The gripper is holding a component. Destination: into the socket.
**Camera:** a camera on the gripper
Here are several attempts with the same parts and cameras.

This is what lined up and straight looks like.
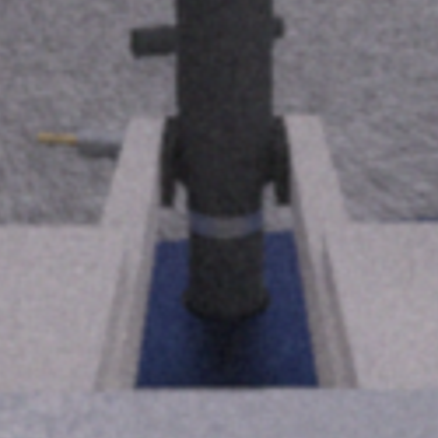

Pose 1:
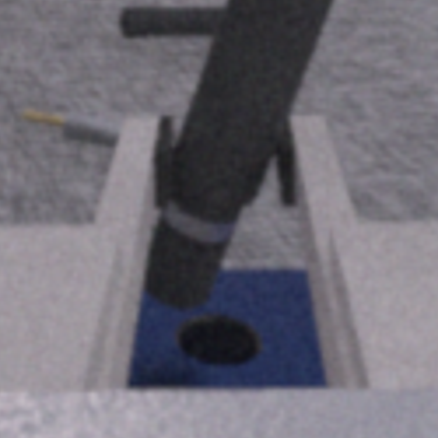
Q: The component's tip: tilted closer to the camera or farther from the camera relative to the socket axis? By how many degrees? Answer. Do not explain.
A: Farther, 4°
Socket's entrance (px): (218, 338)
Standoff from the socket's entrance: 9.5 mm
